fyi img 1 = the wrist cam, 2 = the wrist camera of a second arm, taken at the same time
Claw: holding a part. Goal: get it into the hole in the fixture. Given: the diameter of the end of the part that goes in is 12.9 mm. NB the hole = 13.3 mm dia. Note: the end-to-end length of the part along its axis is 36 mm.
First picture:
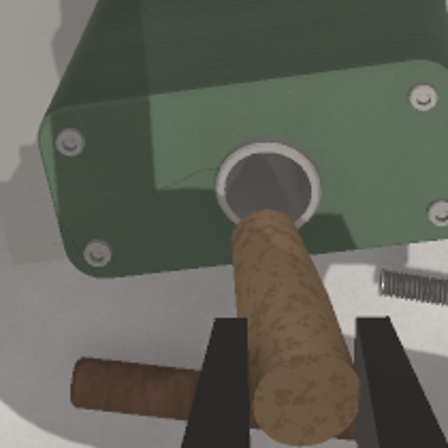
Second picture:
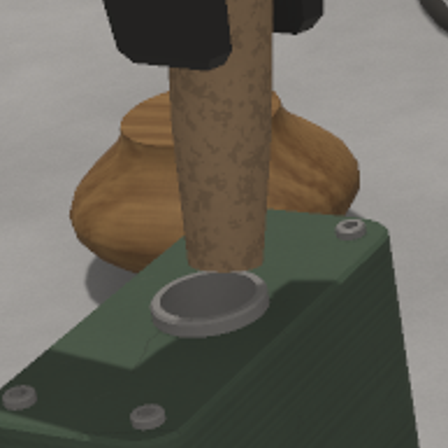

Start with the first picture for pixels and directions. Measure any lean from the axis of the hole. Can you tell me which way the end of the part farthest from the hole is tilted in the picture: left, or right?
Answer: Right
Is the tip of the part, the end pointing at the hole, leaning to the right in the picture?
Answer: No
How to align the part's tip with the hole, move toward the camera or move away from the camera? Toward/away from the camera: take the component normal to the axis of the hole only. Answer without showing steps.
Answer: toward
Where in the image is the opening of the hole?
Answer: [268, 190]
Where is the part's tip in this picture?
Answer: [264, 238]
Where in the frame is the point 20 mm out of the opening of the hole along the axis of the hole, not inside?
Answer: [258, 267]
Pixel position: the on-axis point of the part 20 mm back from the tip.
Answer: [286, 322]
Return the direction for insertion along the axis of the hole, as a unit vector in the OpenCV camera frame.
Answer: [0.07, -0.30, 0.95]
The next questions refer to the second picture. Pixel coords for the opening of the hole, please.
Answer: [208, 294]
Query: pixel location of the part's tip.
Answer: [225, 262]
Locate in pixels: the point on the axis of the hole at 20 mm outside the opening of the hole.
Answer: [181, 156]
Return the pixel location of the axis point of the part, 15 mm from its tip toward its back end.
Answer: [222, 149]
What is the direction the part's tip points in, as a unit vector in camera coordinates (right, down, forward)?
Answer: [-0.01, 0.92, 0.40]
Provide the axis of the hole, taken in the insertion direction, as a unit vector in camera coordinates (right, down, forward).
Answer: [0.12, 0.83, 0.55]
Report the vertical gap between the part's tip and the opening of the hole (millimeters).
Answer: 5.8 mm
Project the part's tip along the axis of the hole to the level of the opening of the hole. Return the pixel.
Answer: [232, 301]
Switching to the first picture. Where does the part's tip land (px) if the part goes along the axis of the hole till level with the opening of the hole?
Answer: [266, 217]
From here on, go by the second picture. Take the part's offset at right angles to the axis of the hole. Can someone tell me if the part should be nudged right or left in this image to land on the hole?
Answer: It should be nudged left.
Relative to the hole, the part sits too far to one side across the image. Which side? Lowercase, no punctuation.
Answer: right
